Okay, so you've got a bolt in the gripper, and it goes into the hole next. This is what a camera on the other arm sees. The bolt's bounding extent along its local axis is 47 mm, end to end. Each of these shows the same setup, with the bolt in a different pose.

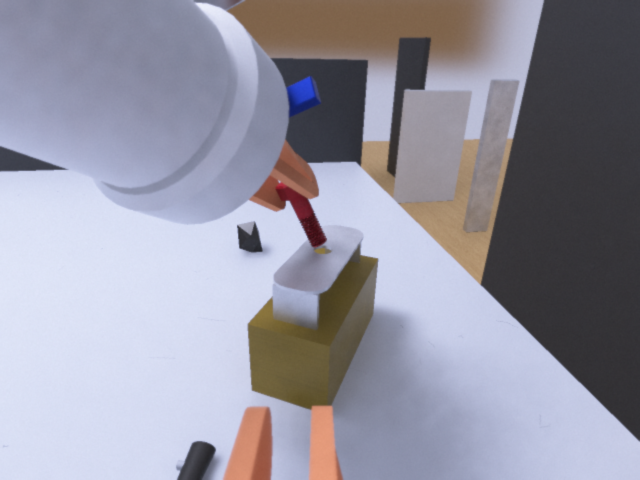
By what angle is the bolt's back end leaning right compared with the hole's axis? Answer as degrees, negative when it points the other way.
-25

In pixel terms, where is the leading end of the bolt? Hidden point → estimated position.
[319, 243]

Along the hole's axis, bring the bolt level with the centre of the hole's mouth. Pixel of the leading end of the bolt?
[319, 248]

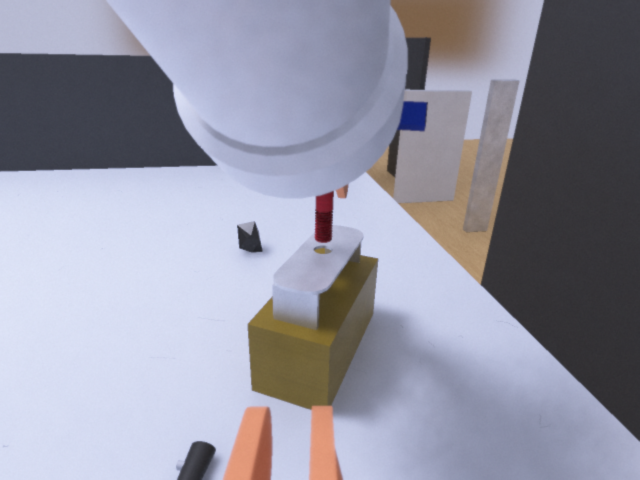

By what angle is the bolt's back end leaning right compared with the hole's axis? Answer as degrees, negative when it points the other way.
0

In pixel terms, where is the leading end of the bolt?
[323, 239]

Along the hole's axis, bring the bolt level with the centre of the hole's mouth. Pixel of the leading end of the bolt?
[323, 249]

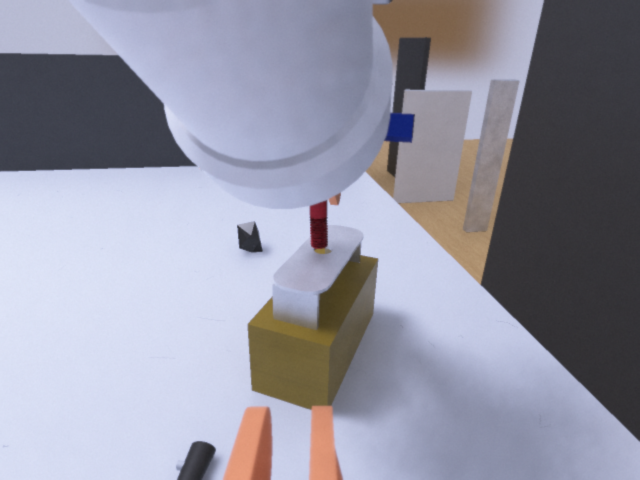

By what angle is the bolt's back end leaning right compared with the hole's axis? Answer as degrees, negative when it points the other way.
-3

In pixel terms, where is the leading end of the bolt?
[319, 245]

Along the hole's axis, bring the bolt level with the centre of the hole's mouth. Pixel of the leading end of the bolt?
[319, 249]
